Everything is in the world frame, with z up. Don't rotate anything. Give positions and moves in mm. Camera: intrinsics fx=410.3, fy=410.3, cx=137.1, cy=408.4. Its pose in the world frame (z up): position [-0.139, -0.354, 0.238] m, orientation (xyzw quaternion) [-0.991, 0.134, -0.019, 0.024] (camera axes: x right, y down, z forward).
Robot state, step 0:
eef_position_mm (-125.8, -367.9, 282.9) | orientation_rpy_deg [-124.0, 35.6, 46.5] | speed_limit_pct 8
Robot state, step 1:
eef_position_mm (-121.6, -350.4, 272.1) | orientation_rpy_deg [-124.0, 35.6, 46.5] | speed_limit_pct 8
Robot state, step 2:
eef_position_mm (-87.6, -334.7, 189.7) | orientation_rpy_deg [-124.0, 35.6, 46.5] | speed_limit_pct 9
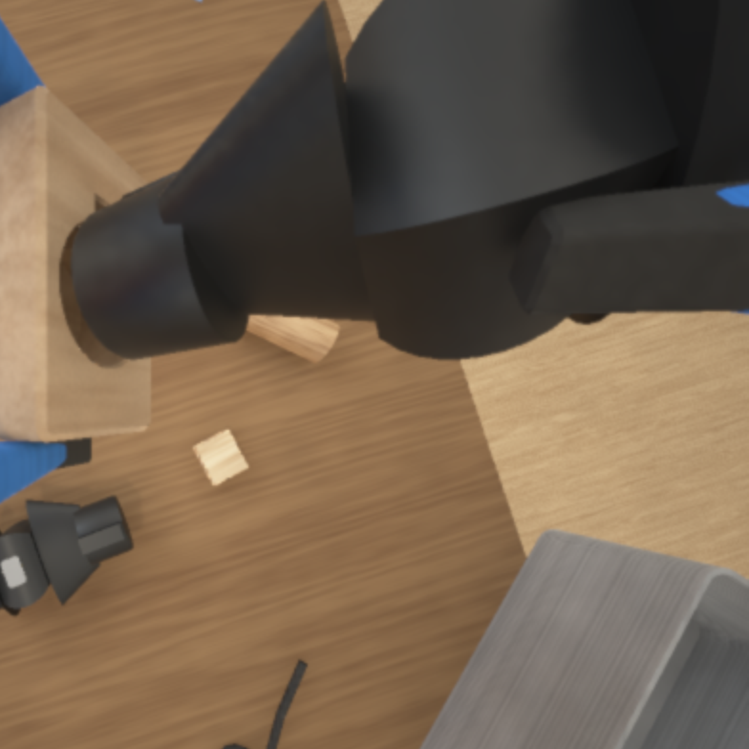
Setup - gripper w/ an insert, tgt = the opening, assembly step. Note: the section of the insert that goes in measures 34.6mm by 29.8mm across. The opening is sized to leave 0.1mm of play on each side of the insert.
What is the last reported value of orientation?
[-124.0, 35.6, 46.5]
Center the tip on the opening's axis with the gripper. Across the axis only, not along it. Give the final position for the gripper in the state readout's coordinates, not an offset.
(-85.9, -335.2, 187.0)
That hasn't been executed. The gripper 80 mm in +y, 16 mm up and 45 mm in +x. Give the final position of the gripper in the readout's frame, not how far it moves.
(-42.6, -254.7, 205.7)
